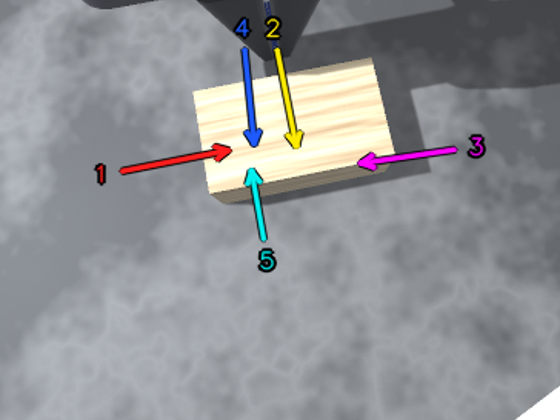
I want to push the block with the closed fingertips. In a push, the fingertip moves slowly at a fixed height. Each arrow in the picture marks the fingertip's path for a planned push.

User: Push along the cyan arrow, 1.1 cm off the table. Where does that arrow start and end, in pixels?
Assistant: From (263, 239) to (251, 170)

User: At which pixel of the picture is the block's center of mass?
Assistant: (294, 133)

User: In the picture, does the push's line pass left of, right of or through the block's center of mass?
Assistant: Left of it

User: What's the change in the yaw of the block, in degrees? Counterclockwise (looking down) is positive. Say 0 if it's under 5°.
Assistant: -20
